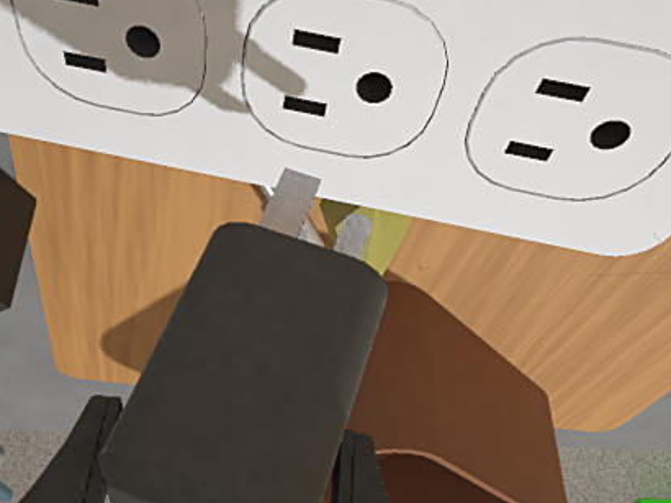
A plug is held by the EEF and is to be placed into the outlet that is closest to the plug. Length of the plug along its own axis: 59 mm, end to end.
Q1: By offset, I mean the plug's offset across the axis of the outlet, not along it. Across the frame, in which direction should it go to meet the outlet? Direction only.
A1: left
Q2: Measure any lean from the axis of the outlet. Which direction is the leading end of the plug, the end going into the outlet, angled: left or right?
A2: right
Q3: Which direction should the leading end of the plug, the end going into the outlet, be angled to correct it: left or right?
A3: left
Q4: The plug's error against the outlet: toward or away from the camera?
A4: Away
